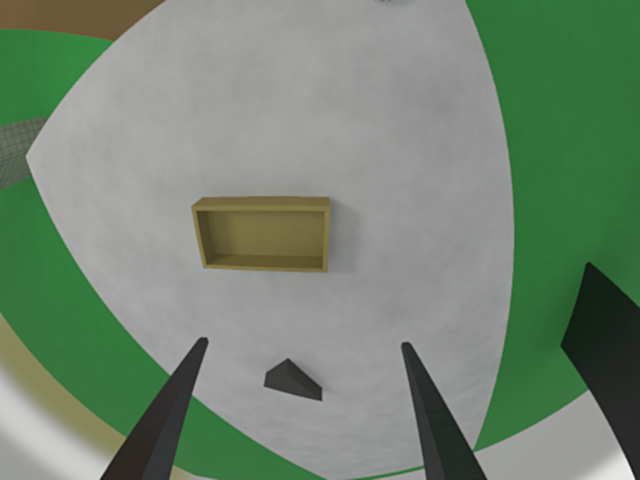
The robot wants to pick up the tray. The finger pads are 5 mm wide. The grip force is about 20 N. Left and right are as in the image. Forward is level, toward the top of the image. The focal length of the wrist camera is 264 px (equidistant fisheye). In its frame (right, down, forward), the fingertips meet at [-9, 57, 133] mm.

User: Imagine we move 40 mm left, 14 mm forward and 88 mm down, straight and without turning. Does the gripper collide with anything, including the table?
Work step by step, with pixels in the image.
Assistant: Path of the gripper's tip: [302, 346] to [258, 245]
Height above the table: 118 mm to 29 mm
Nothing is in the way.
Answer: No.
